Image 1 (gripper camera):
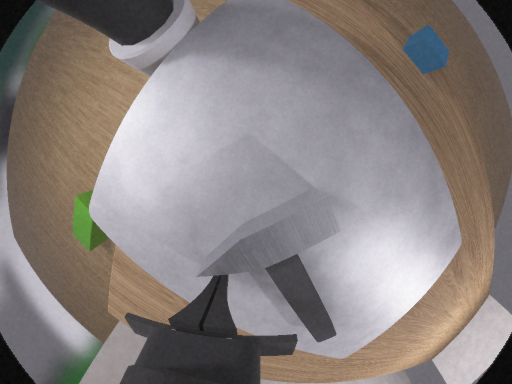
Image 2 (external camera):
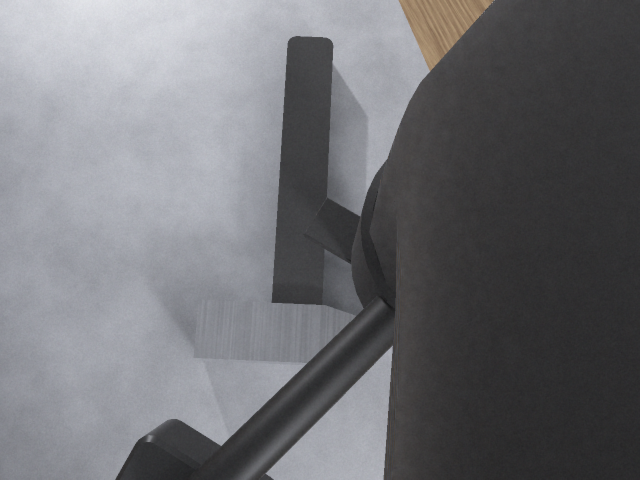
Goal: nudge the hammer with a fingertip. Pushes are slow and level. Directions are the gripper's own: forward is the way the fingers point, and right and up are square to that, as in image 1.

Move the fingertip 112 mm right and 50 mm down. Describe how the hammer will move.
It slides, and turns counterclockwise by about 20° (seen from above).

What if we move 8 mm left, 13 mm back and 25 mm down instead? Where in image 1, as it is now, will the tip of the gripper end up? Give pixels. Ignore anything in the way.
(214, 301)
